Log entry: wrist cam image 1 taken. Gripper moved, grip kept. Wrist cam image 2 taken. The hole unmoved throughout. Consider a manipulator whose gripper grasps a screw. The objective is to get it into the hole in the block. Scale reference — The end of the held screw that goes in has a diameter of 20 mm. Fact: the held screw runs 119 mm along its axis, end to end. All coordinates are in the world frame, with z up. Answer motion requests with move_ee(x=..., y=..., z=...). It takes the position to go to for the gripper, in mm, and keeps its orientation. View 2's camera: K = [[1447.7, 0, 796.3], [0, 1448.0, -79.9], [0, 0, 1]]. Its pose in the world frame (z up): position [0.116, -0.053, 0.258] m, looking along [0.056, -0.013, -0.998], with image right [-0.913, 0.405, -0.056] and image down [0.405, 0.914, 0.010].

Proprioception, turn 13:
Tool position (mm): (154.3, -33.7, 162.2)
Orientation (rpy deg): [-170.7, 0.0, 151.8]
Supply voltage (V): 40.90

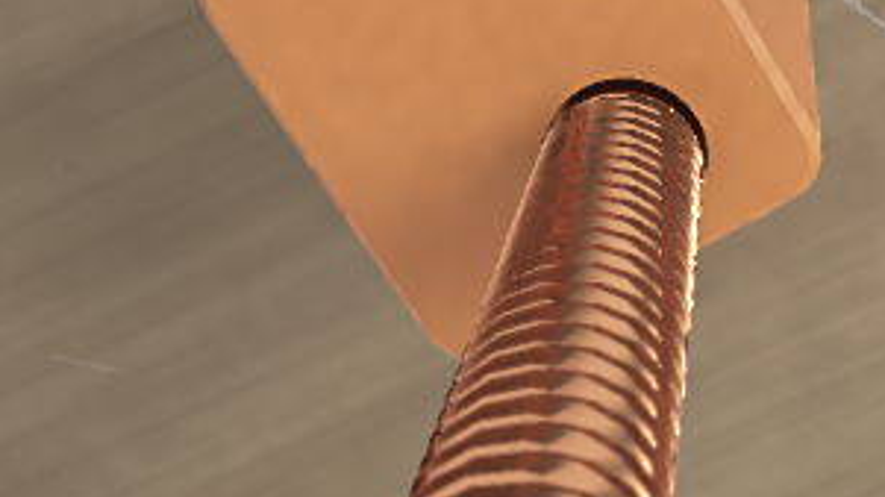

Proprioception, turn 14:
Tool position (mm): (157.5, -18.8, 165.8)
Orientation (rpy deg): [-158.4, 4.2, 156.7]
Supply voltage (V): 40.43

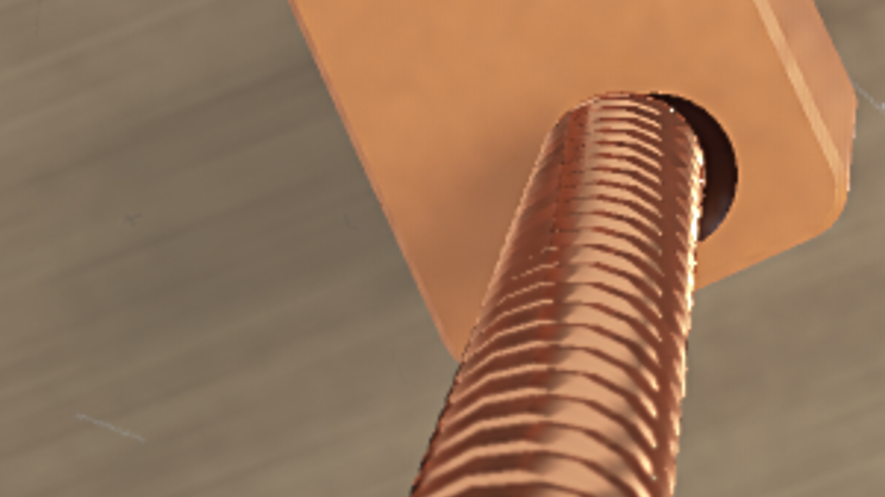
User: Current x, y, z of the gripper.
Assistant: (157.5, -18.8, 165.8)
